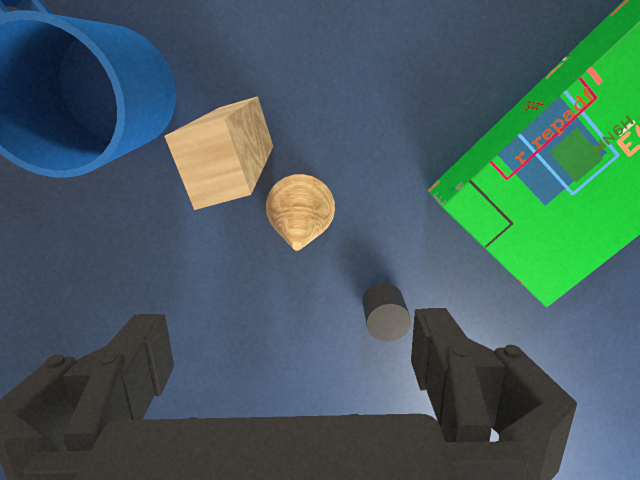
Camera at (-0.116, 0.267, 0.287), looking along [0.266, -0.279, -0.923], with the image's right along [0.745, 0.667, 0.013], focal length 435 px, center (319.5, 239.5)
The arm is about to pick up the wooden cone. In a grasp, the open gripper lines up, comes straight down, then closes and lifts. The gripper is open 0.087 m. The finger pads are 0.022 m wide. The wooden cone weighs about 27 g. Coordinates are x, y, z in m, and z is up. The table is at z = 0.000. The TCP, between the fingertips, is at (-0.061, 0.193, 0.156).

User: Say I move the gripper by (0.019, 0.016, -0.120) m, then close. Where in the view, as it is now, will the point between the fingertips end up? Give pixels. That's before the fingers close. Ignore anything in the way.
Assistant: (340, 222)

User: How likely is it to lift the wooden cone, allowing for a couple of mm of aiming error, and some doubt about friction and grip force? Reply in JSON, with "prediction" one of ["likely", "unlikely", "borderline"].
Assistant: {"prediction": "likely"}

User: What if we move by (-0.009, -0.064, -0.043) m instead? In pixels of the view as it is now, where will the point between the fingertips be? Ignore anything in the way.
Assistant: (195, 358)

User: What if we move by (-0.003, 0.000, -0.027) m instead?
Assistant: (289, 295)

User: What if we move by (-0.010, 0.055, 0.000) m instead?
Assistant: (380, 211)

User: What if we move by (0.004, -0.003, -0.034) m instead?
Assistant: (297, 302)
